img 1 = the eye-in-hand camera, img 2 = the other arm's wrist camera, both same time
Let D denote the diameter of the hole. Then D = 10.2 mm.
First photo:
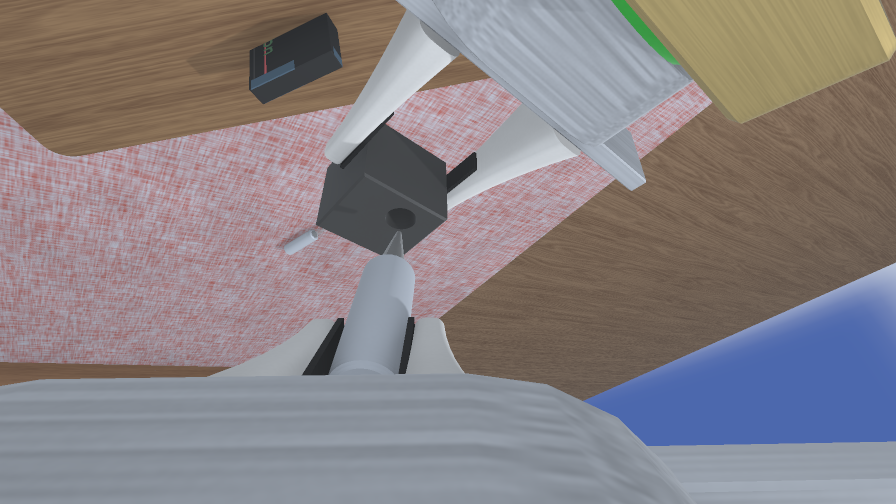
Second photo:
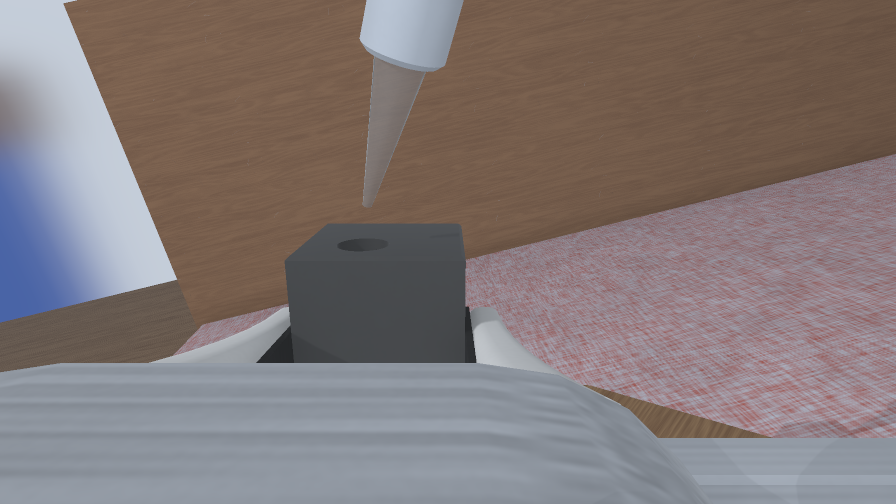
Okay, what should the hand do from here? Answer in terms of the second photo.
Swing the grasped object's rear end 13° left and 22° farther from the camera, pivoting on its leading end. Shift the grasped object 1 mm left and 2 mm farther from the camera. Then push it straight in.
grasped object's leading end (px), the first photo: x=398, y=233
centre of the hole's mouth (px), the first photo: x=400, y=218
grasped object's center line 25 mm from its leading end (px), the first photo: x=390, y=271
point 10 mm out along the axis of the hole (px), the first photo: x=399, y=242
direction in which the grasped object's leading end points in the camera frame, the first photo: [0.00, -0.44, 0.90]
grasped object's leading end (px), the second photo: x=367, y=205
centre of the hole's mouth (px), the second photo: x=363, y=244
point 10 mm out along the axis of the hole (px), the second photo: x=360, y=193
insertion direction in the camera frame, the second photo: [0.00, 0.96, 0.26]
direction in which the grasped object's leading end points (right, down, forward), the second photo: [-0.29, 0.79, 0.54]
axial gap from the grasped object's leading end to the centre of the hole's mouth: 8 mm
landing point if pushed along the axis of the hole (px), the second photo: x=369, y=246
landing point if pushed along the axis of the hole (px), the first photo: x=399, y=214
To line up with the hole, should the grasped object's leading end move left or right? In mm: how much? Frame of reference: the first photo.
0 mm
